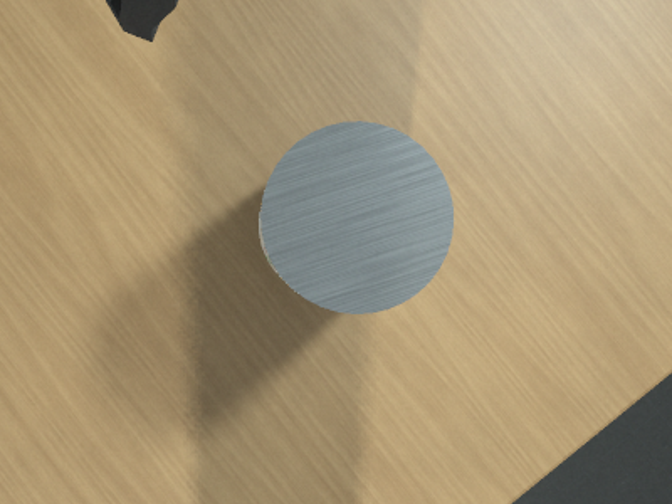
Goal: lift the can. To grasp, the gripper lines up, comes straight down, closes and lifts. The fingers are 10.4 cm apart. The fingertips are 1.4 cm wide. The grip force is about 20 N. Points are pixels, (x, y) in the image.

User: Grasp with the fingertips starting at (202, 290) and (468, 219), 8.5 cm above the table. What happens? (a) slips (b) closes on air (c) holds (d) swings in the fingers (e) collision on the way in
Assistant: c
